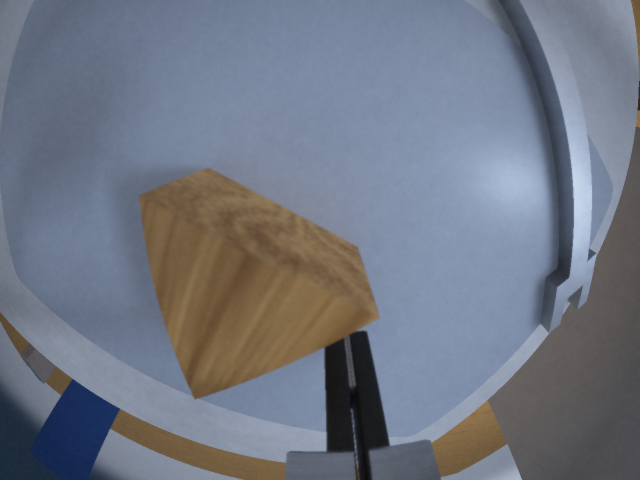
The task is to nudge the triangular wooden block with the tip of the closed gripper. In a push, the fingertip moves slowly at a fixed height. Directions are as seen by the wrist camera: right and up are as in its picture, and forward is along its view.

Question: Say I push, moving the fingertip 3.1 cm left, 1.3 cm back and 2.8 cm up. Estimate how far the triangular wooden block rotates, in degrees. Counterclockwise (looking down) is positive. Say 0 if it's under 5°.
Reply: 0

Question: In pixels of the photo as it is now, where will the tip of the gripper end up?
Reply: (267, 286)

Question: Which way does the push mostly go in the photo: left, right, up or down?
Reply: left

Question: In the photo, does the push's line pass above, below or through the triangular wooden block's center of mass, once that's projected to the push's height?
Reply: Through it
